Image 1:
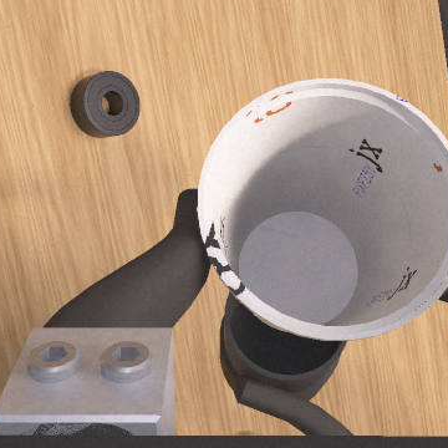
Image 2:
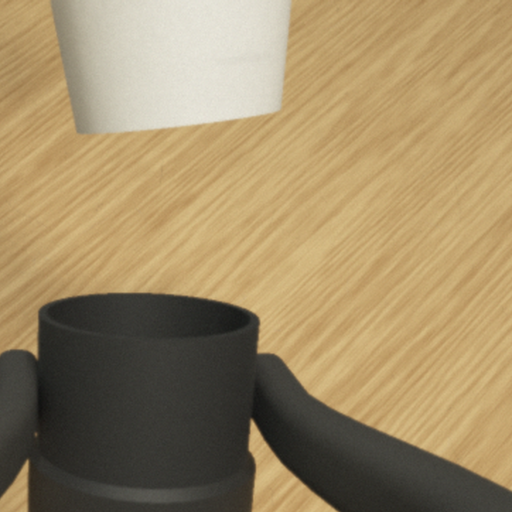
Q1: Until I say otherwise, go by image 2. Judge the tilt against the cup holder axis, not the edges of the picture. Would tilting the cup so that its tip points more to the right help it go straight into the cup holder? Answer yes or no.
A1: no
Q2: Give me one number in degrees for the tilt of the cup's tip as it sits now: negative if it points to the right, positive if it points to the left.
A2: -7°
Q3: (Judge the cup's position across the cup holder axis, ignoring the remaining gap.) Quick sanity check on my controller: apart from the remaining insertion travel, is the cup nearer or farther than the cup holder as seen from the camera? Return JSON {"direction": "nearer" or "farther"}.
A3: {"direction": "farther"}
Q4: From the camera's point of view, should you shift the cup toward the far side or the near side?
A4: The near side
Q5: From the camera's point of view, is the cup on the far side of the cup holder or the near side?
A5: The far side
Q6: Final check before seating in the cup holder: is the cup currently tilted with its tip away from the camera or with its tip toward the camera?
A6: It is tilted with its tip 4° away from the camera.
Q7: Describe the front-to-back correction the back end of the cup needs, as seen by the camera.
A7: Leaning away from the camera
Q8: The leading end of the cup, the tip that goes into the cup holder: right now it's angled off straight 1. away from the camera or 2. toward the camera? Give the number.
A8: 1
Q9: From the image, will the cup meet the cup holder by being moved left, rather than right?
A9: Yes
